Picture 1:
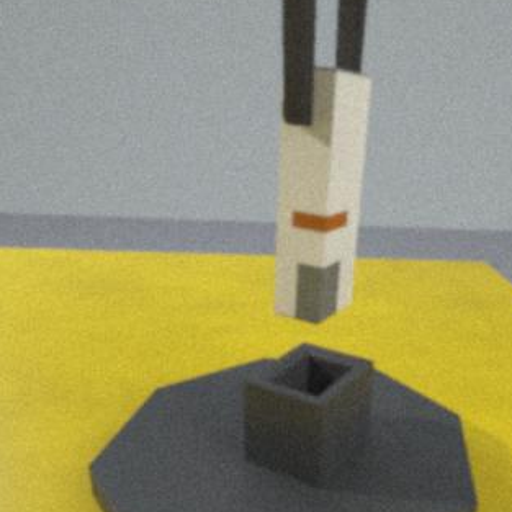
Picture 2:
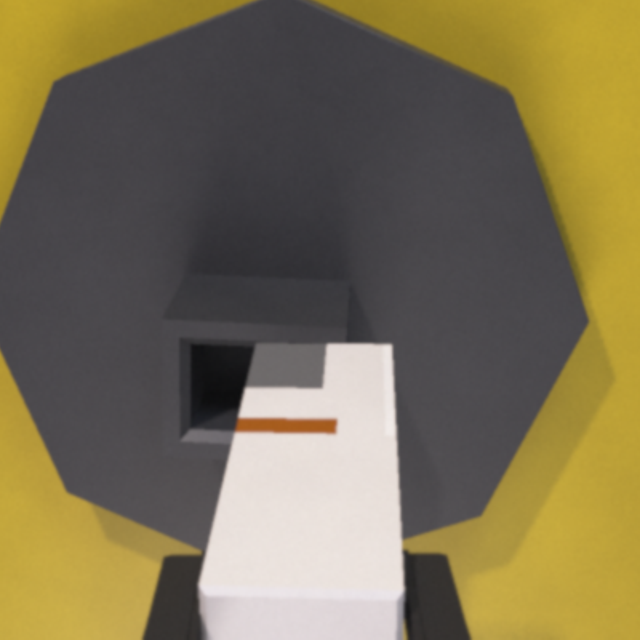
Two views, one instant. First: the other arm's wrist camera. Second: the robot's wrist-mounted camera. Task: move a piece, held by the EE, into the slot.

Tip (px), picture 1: (313, 309)
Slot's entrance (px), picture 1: (312, 370)
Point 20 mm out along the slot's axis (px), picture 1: (313, 317)
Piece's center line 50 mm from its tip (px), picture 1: (322, 173)
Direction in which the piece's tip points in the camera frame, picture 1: [-0.09, 0.93, 0.37]
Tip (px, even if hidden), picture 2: (324, 386)
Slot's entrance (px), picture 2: (252, 393)
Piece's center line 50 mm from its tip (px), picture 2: (312, 521)
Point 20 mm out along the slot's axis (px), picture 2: (242, 433)
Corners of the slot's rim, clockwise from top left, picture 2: (188, 346), (318, 352), (315, 439), (189, 433)
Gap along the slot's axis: 16.2 mm
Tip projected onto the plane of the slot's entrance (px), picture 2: (327, 356)
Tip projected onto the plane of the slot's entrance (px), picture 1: (312, 348)
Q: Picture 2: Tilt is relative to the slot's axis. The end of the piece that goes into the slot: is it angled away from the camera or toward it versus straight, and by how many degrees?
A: Toward the camera, 2°
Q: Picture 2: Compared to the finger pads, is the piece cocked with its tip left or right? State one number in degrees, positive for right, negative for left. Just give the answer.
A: 3
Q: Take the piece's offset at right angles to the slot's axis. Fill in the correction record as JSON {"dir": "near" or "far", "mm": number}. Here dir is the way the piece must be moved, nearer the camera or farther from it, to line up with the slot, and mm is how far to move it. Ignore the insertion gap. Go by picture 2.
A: {"dir": "far", "mm": 11.3}
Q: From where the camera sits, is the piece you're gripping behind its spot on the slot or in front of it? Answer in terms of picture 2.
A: In front
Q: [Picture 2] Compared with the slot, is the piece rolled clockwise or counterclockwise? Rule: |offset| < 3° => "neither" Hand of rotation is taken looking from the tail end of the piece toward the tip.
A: neither
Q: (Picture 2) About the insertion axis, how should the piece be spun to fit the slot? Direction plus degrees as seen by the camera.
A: CW 2°
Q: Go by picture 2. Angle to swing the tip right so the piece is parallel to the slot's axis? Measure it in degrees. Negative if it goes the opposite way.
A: 1
